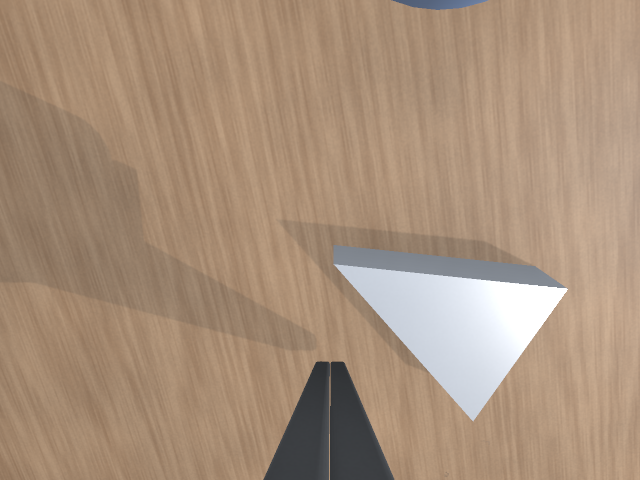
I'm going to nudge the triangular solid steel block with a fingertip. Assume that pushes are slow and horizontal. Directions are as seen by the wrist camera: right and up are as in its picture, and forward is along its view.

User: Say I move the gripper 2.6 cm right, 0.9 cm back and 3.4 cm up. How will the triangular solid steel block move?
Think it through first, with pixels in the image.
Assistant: The push goes from (330, 367) to (424, 253).
In the image, it goes mostly up.
The center of mass is at (449, 313).
The push's line passes left of the center of mass.
Pushing up, left of the center of mass, turns it clockwise.
Answer: It slides, and turns clockwise by about 45° (seen from above).
